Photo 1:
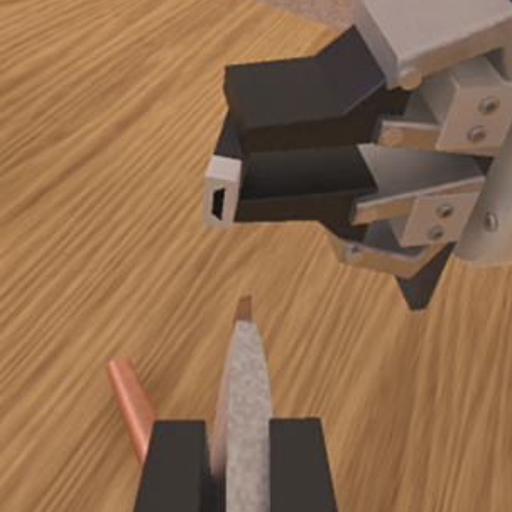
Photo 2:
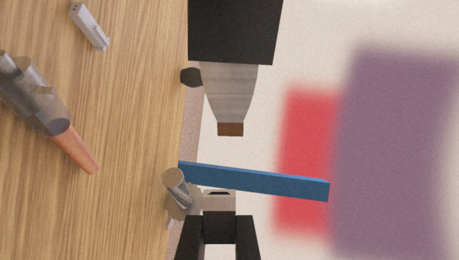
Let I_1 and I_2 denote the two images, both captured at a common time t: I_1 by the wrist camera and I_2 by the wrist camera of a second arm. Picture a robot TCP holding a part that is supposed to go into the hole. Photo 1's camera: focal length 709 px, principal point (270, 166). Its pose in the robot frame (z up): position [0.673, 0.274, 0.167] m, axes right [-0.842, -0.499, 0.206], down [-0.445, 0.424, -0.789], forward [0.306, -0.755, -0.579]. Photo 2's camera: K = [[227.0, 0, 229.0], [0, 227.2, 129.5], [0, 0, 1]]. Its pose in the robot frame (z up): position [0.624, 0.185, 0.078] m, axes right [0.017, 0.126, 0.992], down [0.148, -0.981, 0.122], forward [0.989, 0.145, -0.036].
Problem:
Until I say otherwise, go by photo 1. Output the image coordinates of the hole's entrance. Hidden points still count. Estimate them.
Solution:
(217, 203)
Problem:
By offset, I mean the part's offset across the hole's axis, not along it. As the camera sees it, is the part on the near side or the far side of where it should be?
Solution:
the near side
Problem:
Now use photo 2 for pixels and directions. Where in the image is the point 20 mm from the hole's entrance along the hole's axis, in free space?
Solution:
(218, 148)
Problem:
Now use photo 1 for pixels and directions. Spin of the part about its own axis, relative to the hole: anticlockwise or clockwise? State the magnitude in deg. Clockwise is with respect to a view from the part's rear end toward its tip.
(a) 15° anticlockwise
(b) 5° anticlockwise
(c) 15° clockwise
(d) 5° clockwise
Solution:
d
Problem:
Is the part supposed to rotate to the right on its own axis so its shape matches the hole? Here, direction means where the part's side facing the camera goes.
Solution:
No
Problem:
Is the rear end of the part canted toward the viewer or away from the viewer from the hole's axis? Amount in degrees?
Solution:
0°
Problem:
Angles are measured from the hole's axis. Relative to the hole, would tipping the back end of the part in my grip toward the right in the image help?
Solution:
No
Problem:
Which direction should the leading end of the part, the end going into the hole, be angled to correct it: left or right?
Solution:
right
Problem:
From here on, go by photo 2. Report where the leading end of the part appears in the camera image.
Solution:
(230, 135)
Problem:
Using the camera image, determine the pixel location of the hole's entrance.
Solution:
(219, 193)
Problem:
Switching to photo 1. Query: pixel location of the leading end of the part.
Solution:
(241, 308)
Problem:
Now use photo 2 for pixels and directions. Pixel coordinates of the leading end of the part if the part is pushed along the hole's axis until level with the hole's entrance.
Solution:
(230, 206)
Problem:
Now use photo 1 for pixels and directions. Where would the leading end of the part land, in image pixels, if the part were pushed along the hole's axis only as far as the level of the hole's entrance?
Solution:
(267, 196)
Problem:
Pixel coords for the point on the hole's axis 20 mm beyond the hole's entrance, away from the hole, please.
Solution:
(195, 277)
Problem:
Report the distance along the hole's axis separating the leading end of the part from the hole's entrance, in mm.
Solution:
28.4 mm
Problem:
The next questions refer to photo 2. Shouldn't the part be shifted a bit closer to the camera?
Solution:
No
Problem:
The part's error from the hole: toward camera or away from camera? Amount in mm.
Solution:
Toward camera, 10.0 mm.
